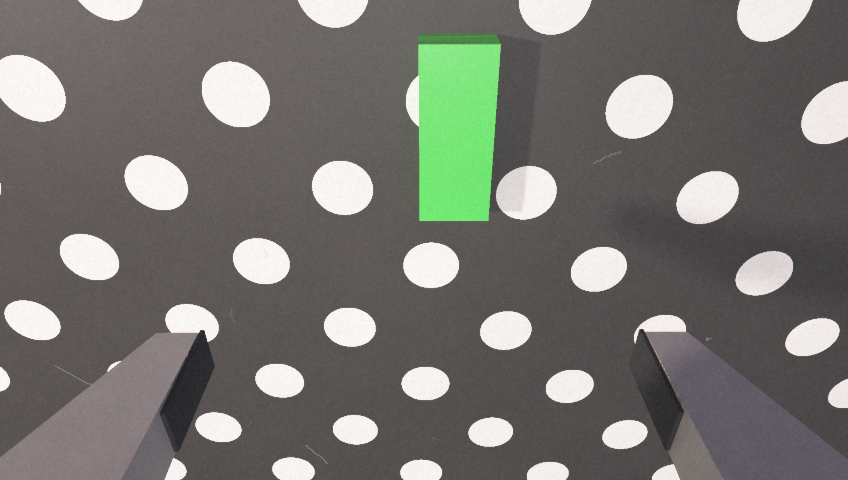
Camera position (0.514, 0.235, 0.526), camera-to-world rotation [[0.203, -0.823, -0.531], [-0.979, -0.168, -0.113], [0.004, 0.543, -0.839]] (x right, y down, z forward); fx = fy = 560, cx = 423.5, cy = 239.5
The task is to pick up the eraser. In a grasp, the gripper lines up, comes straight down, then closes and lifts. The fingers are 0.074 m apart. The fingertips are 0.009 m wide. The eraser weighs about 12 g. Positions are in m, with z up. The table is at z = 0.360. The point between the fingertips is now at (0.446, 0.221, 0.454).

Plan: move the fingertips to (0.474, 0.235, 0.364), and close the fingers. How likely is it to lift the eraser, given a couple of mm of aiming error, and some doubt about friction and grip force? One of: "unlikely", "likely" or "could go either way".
could go either way
